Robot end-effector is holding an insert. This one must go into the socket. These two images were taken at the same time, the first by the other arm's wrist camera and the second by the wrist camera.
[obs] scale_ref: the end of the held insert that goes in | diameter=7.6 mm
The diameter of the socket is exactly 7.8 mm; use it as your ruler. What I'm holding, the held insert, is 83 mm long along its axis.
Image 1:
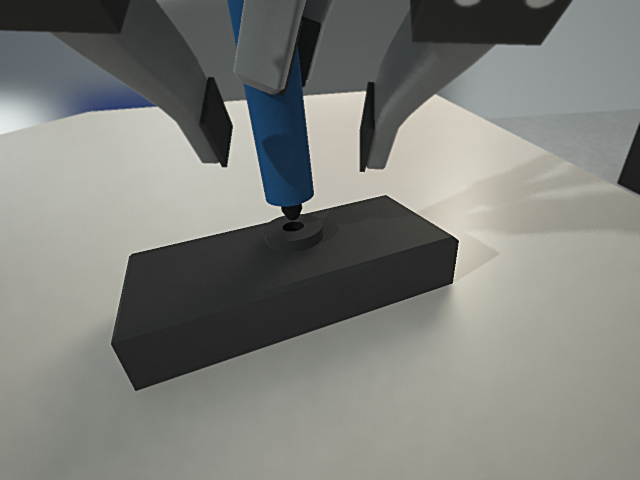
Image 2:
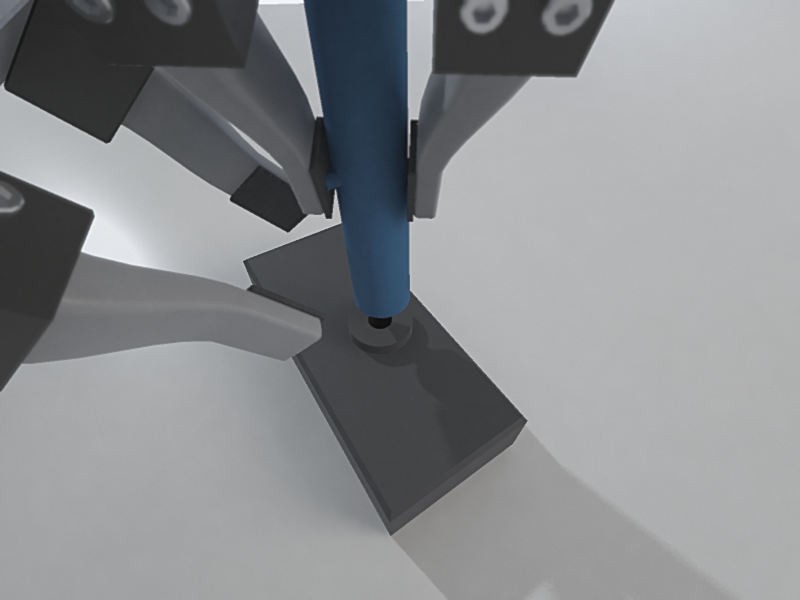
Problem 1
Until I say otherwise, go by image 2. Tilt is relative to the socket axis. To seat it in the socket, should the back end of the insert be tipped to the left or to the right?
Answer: right
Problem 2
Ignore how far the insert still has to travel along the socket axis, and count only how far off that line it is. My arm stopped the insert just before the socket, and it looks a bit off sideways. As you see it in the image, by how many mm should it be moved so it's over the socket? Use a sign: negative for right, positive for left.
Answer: +1.3 mm
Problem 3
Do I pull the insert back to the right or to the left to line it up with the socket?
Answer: left
